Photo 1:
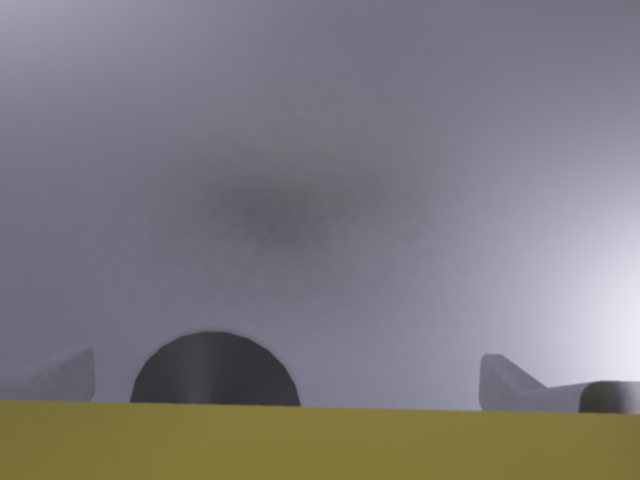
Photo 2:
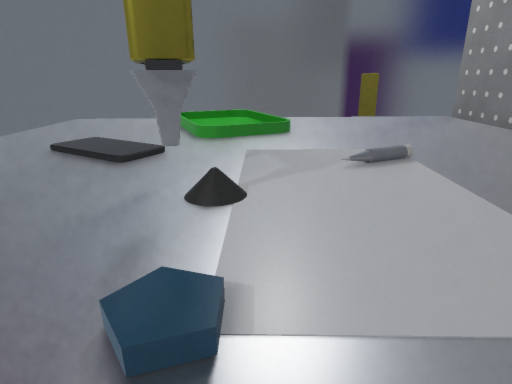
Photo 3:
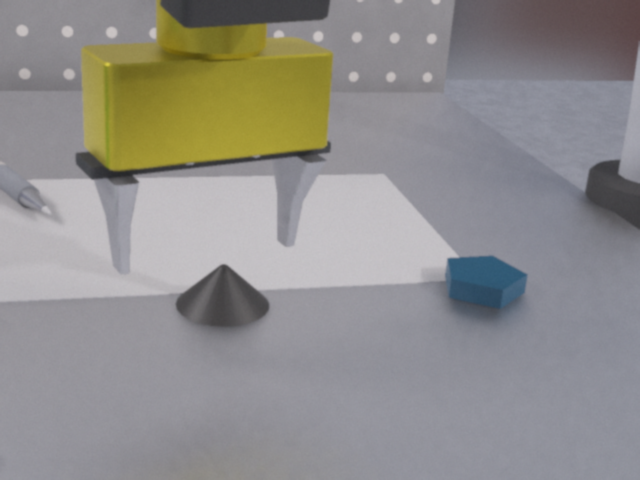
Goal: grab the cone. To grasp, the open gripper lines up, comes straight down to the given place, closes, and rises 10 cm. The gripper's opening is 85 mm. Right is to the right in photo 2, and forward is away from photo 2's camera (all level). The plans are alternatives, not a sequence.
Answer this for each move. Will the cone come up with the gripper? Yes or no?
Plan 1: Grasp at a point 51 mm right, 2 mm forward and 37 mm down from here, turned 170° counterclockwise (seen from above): No
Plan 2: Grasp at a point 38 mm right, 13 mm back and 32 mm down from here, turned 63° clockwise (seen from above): No
